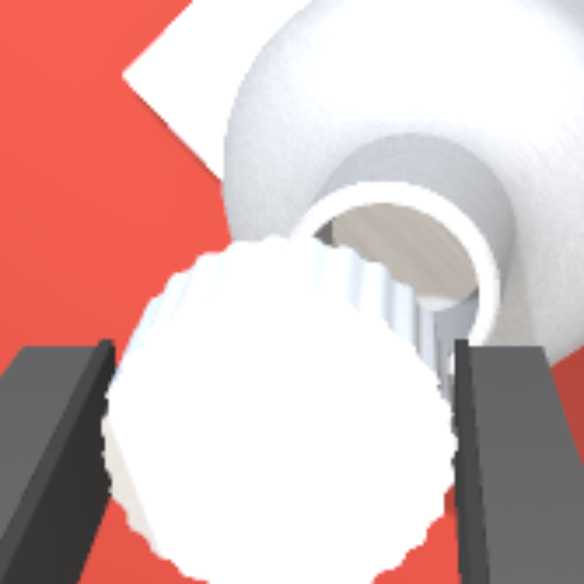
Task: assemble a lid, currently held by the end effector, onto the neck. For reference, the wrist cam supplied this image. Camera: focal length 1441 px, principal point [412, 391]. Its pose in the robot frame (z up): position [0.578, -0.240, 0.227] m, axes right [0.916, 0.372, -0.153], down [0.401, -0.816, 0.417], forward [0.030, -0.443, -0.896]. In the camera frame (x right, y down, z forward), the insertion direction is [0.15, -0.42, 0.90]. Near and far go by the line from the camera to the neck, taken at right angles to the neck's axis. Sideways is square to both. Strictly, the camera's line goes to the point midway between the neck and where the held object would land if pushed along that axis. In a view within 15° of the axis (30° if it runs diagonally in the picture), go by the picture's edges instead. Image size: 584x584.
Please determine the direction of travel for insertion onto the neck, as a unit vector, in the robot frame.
[0.00, 0.00, -1.00]

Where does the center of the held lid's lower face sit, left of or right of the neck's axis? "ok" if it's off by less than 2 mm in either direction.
left

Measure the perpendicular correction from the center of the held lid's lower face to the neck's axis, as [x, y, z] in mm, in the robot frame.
[4.3, 3.3, 0.0]

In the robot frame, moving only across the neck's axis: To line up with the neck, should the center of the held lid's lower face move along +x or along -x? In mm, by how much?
+x, 4.3 mm

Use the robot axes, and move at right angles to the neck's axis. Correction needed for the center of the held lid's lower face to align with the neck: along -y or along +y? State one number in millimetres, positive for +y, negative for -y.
3.3

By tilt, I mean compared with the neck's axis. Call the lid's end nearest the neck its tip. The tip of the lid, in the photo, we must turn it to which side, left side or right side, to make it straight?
right

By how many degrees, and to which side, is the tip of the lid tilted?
8° to the left

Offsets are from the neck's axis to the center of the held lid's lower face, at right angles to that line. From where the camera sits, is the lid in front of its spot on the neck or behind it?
behind

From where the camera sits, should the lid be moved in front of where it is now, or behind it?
in front

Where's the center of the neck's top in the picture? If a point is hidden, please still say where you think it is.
[387, 292]

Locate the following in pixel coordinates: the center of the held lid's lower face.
[289, 390]

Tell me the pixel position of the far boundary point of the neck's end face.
[342, 377]

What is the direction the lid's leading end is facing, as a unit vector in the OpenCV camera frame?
[0.00, -0.44, 0.90]

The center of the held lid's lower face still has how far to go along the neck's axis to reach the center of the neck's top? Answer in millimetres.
22.0 mm

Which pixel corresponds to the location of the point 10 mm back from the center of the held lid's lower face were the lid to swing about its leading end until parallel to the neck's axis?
[262, 439]

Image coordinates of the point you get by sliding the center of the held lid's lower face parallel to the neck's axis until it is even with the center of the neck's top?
[338, 302]
